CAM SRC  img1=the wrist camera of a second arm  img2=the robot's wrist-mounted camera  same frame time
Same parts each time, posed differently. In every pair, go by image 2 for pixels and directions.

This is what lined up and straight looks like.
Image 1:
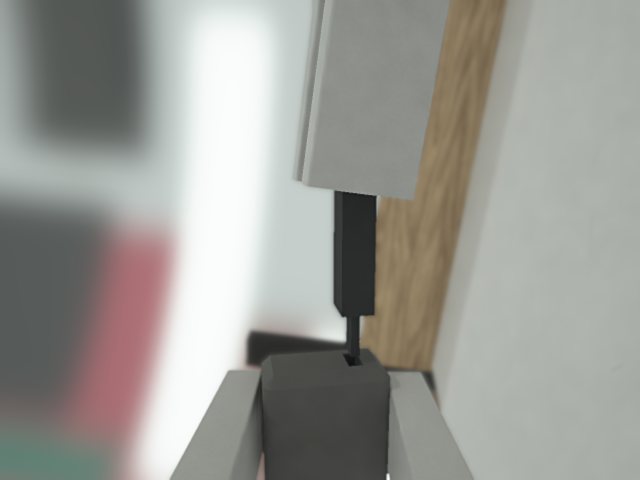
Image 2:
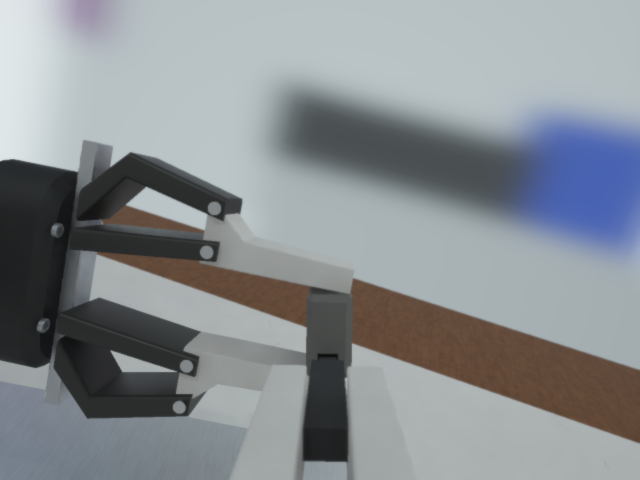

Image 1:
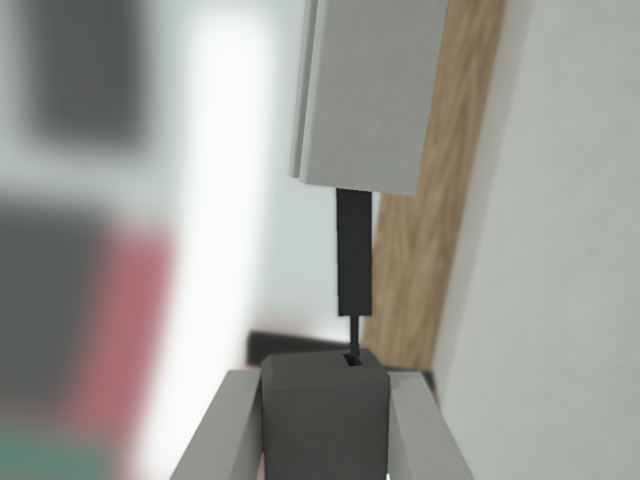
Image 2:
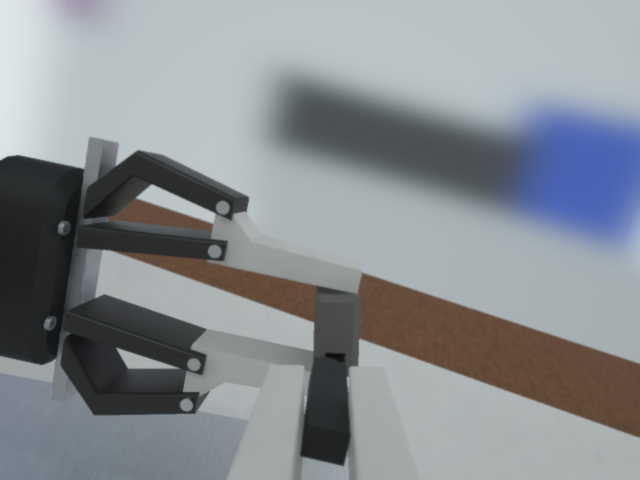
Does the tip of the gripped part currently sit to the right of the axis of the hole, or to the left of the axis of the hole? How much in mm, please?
left, 2 mm
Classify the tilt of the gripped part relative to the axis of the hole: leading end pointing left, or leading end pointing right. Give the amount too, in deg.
right, 1°
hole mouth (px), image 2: [335, 357]
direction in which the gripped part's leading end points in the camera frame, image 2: [0.02, -0.08, 1.00]
